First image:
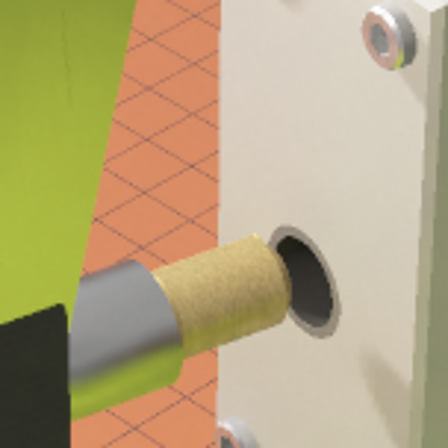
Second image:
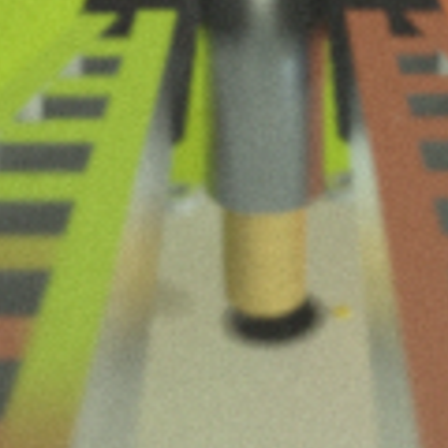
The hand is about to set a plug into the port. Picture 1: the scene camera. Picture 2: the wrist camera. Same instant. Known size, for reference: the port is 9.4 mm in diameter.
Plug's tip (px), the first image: (274, 276)
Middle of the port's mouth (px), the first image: (303, 281)
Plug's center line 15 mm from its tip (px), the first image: (138, 325)
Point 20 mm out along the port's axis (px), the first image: (132, 355)
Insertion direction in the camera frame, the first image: [0.83, -0.36, 0.43]
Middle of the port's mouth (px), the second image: (274, 317)
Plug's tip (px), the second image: (264, 300)
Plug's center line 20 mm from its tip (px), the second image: (264, 132)
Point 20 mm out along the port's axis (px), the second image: (260, 154)
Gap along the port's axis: 0.004 m
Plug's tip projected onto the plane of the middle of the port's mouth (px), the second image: (267, 333)
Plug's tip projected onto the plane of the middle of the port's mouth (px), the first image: (308, 261)
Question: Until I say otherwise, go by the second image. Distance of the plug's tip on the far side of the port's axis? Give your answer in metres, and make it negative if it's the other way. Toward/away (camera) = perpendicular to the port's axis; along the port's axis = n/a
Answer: -0.003
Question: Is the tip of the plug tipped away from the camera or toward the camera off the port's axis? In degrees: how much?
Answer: 0°
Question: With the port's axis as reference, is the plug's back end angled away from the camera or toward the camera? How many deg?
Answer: 0°
